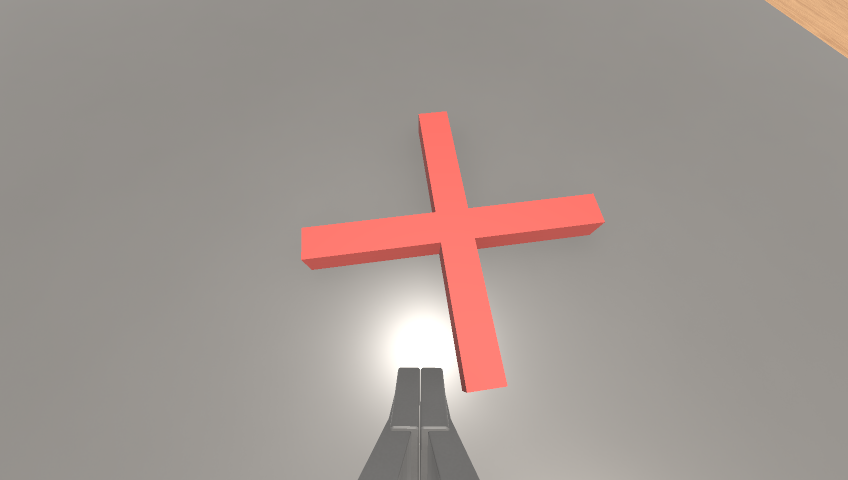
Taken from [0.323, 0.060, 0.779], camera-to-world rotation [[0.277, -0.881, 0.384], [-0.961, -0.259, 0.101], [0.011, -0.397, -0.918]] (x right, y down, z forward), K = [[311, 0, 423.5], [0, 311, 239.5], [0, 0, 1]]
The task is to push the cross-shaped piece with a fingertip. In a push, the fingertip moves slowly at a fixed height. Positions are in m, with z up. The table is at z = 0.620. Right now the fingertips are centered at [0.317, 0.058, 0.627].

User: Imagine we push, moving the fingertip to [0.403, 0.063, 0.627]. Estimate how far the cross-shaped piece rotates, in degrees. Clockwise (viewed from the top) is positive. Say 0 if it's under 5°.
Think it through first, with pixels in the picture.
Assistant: The push goes from [420, 390] to [455, 220].
In the picture, it goes mostly up.
The center of mass is at [453, 231].
The push's line passes through the center of mass.
Pushing up, through the center of mass, slides it with almost no turn.
Answer: 0
